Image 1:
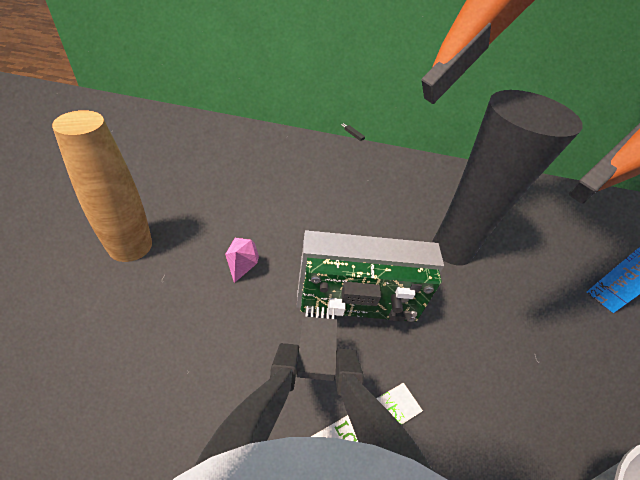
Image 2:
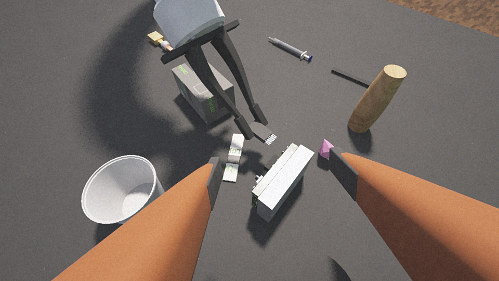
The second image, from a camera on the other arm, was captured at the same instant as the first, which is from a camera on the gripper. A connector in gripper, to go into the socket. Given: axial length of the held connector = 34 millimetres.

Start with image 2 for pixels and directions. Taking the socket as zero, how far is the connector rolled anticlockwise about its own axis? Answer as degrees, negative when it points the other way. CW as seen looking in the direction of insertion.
3
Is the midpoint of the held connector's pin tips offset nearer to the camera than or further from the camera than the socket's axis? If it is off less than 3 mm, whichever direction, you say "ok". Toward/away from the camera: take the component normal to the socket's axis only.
Further
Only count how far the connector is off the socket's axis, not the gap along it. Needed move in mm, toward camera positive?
5.6 mm
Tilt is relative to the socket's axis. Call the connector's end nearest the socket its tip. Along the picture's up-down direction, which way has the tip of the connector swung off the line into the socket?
Downward
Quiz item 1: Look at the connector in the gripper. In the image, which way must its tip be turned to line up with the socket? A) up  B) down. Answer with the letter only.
A
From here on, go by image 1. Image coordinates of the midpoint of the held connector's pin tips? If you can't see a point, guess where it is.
(320,309)
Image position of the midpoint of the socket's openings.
(360,300)
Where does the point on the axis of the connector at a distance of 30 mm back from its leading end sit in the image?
(316,367)
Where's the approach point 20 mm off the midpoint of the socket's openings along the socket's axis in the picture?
(363,335)
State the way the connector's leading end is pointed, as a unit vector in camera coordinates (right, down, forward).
[0.08, -0.69, 0.72]
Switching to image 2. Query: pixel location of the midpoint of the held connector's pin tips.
(273,141)
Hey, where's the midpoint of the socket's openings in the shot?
(269,161)
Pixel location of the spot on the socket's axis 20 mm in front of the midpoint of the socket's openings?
(254,151)
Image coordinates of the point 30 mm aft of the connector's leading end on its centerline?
(253,126)
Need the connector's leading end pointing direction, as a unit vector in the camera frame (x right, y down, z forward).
[0.74, 0.58, -0.33]
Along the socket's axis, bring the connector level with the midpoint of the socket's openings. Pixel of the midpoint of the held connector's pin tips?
(280,146)
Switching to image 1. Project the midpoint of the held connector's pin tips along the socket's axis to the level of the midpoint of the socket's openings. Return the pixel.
(320,291)
